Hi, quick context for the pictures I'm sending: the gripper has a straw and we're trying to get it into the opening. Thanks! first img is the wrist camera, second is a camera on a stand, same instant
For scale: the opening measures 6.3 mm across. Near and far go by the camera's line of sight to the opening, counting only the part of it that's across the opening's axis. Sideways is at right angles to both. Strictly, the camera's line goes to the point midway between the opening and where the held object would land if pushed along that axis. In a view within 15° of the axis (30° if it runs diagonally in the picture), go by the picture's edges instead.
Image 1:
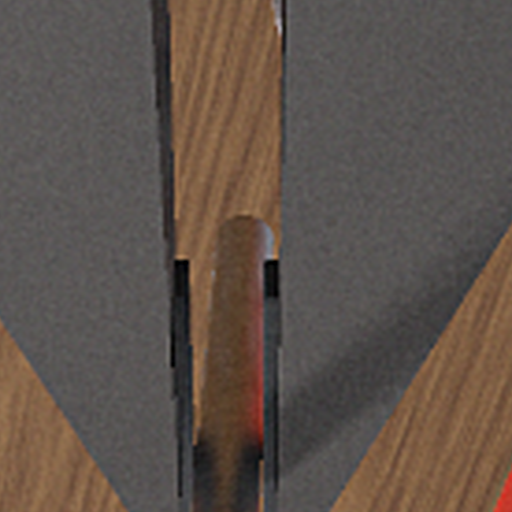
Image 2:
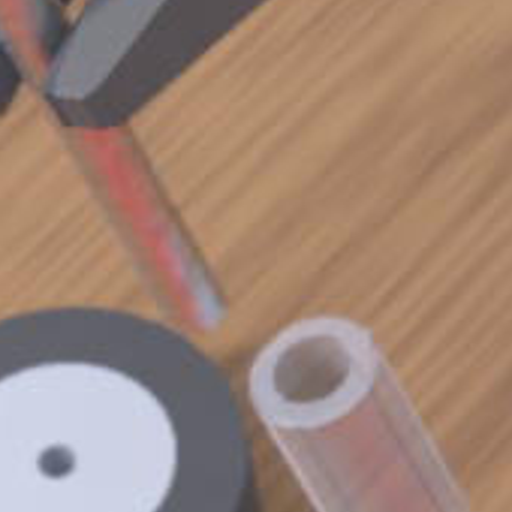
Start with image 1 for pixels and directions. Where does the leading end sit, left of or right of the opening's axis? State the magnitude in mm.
Left, 9.3 mm

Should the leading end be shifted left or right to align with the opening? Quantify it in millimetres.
Right, 9.3 mm

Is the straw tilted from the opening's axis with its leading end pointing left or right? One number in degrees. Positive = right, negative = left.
1

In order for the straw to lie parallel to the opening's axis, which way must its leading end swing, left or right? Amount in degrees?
Left, 1°

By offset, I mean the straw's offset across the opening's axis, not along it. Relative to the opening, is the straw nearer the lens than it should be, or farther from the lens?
Nearer

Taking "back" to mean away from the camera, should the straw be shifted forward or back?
back

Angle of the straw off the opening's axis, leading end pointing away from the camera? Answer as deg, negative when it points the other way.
2

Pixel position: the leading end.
(244, 239)

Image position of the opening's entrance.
(353, 228)

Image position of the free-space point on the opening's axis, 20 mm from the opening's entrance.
(358, 377)

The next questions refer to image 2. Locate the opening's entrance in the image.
(311, 369)

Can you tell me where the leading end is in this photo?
(196, 309)

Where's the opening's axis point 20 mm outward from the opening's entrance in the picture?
(214, 204)

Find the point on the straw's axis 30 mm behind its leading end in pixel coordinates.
(42, 40)

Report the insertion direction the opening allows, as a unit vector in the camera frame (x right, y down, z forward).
[0.36, 0.61, 0.70]

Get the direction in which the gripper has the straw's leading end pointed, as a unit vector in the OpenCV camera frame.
[0.36, 0.65, 0.67]

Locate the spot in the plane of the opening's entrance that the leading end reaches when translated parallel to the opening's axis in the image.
(213, 337)

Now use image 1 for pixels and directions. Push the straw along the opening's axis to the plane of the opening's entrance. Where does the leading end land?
(245, 215)
